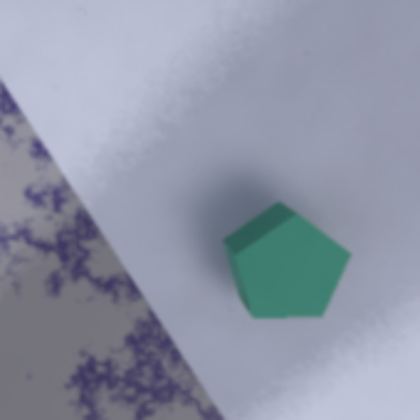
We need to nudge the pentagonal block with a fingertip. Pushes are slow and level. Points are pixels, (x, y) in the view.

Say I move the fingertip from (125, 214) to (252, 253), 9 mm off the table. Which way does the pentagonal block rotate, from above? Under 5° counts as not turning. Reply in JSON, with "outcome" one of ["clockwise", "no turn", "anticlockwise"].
{"outcome": "no turn"}
